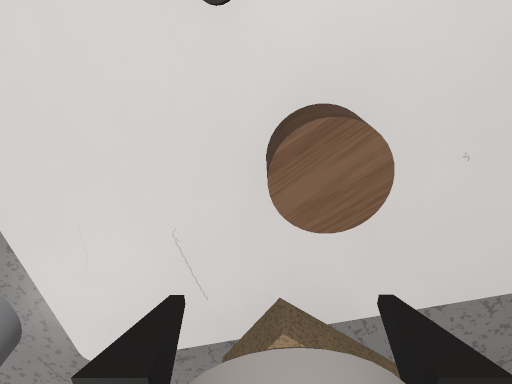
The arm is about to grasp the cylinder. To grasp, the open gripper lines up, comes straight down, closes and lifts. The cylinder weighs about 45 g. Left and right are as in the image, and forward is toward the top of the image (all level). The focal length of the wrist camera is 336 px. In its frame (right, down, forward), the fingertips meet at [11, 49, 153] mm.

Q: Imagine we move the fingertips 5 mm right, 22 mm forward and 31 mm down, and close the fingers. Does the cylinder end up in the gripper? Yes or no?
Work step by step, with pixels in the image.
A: Open fingertips: [202, 223] and [373, 223]
Their height above the table: 19 mm
Way in: clear.
The fingers overlap it by 11 mm from their tips.
They only catch its edge, so the first finger pushes it aside.
Answer: No

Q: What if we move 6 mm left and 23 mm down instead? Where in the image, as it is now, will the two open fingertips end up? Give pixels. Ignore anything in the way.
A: [182, 267] and [352, 267]

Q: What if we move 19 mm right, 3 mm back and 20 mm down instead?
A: [230, 276] and [402, 276]

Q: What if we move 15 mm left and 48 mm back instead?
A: [164, 371] and [334, 371]

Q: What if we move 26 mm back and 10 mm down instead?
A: [193, 325] and [364, 325]
